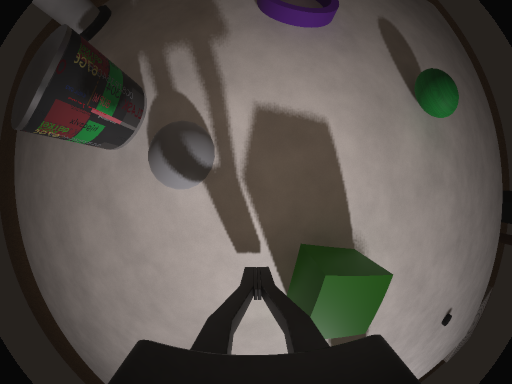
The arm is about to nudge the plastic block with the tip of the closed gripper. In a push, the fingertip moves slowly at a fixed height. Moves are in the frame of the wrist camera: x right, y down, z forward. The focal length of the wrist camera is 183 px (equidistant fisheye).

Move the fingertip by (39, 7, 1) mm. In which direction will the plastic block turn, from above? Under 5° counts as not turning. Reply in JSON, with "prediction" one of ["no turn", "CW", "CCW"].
{"prediction": "no turn"}

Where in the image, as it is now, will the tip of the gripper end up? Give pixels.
(303, 276)

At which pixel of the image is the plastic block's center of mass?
(333, 289)

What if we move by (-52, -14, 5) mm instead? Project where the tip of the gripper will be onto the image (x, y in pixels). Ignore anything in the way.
(195, 251)

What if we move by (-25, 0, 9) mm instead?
(227, 267)

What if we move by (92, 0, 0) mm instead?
(359, 263)
